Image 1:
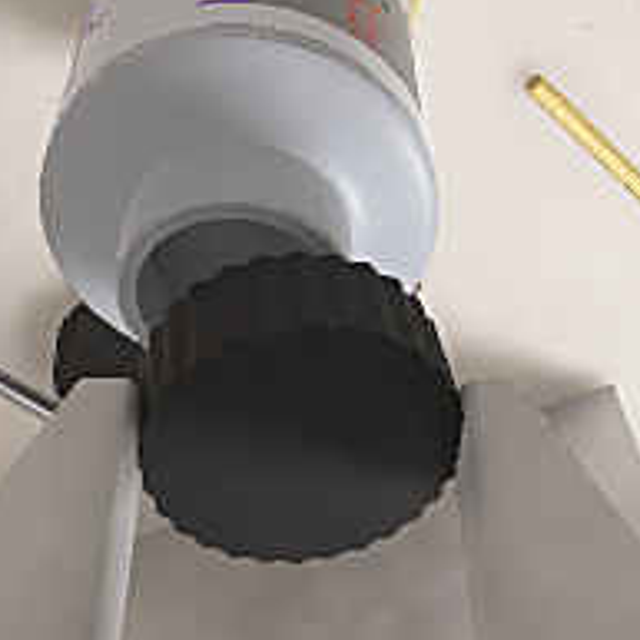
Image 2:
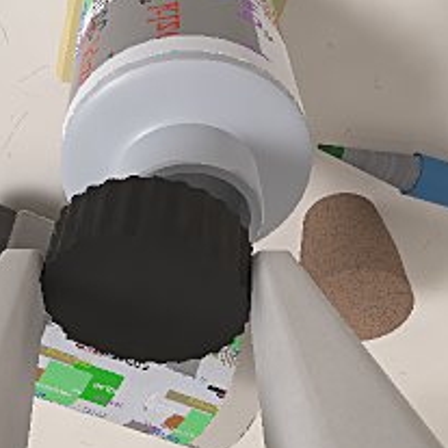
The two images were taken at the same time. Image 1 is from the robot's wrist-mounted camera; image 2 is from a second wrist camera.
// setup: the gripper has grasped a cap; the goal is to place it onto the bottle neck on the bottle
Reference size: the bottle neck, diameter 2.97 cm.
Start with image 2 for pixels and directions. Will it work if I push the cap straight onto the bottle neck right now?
Not yet. Tilt the cap's back end 7 degrees to the right and 4 degrees toward the viewer, pivoting on its leading end. Move the cap 7 mm to the right and 3 mm away from the viewer. Then guide it straight on.
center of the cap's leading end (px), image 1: (291, 379)
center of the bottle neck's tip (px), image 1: (234, 299)
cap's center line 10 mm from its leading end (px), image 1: (301, 437)
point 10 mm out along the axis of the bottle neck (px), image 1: (230, 355)
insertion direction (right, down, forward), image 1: [0.00, -0.71, 0.70]
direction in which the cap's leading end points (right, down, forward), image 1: [-0.11, -0.65, 0.75]
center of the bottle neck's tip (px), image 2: (188, 222)
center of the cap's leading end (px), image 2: (152, 249)
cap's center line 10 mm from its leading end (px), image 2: (145, 292)
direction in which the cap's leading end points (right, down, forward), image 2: [0.12, -0.76, 0.64]
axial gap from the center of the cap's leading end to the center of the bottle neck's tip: 11 mm
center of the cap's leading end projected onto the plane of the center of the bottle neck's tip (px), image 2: (152, 209)
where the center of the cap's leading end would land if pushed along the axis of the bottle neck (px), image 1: (292, 318)
